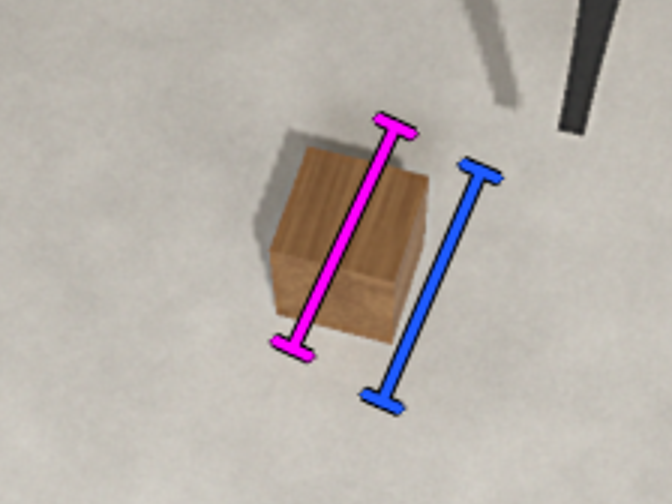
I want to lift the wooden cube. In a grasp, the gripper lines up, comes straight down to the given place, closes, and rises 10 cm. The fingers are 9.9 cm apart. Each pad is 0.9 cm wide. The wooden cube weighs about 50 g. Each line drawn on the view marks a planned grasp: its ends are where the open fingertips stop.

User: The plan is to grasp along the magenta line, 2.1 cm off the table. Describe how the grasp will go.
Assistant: It's held firmly, and lifts cleanly.
